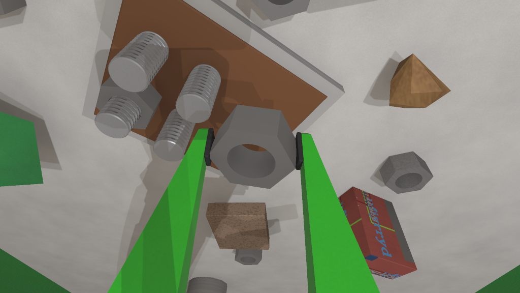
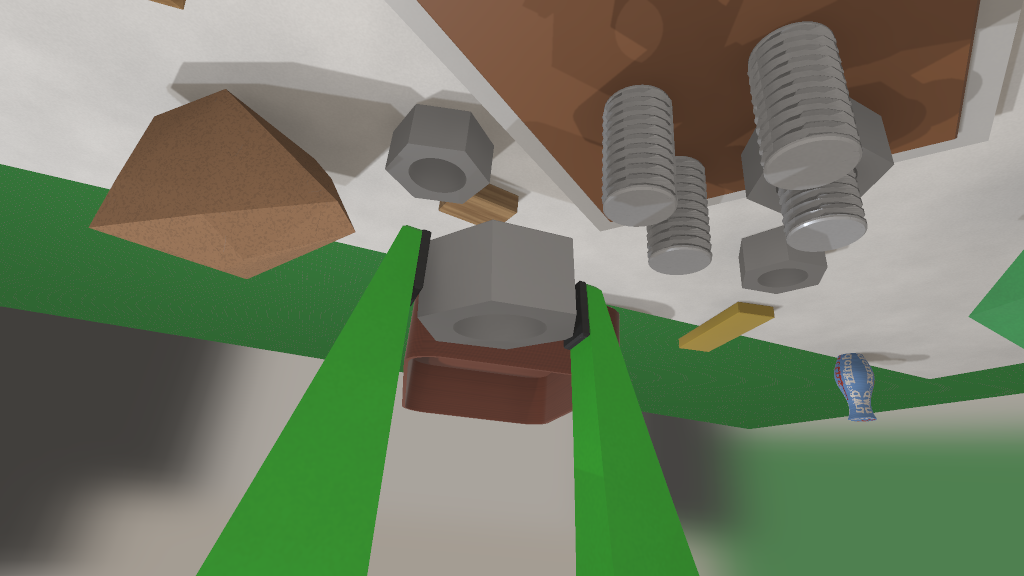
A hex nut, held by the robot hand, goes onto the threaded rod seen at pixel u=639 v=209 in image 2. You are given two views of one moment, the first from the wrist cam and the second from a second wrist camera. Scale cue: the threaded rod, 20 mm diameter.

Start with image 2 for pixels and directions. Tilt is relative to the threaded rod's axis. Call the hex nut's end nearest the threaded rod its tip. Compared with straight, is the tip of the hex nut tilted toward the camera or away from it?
The tip is tilted 3° toward the camera.

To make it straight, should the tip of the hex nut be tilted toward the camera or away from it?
The tip should be tilted 3° away from the camera.

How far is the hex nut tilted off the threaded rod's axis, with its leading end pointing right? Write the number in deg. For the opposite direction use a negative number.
-4

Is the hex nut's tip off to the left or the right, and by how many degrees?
The left, 4°
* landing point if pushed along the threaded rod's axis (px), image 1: [259, 106]
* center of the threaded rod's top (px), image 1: [193, 109]
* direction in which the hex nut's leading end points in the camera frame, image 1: [0.15, -0.67, 0.73]
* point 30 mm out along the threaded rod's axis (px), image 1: [177, 148]
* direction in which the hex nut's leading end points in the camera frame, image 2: [0.00, -0.93, 0.37]
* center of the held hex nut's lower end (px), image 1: [257, 135]
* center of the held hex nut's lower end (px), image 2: [500, 257]
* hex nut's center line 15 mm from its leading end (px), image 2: [500, 319]

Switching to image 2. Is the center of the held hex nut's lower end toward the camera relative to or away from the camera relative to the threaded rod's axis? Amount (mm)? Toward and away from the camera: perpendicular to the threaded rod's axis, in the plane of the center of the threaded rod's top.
toward, 14 mm

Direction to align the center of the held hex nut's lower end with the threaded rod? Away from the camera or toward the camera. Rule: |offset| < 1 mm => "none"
away
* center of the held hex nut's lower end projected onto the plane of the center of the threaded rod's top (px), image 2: [509, 175]
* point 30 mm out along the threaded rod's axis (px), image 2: [641, 315]

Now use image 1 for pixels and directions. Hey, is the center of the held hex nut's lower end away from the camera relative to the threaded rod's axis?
no

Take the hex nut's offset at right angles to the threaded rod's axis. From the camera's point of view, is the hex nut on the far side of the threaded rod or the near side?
The near side

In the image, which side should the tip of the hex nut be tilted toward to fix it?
Left
